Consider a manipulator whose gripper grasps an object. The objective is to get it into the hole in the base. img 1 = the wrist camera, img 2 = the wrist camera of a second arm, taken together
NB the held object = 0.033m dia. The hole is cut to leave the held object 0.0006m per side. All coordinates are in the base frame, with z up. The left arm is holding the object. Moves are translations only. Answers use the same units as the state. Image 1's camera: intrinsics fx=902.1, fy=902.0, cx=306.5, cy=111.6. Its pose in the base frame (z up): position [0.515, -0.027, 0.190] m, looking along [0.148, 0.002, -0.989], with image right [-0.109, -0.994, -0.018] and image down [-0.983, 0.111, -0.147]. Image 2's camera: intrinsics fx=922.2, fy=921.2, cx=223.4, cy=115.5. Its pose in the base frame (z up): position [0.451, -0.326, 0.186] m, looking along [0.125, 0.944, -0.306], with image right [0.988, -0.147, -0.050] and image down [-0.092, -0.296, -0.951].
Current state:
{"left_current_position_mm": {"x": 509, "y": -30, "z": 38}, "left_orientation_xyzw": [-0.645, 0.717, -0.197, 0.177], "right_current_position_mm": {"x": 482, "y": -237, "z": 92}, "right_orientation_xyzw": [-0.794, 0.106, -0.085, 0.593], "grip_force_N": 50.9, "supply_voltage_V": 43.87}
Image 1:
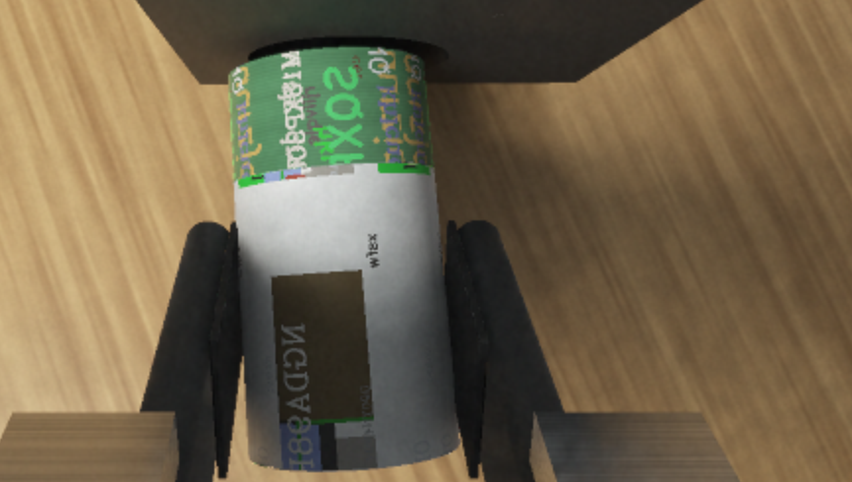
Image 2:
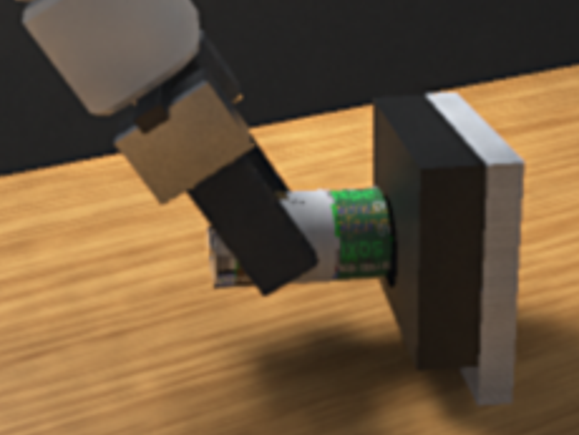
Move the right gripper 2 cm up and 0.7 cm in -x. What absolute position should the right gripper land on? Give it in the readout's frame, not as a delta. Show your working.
Now at {"x": 482, "y": -237, "z": 92}
Move by {"x": -7, "y": 0, "z": 20}
x: 482 - 7 = 475
y: -237 + 0 = -237
z: 92 + 20 = 112
Answer: {"x": 475, "y": -237, "z": 112}
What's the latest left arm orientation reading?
[-0.645, 0.717, -0.197, 0.177]
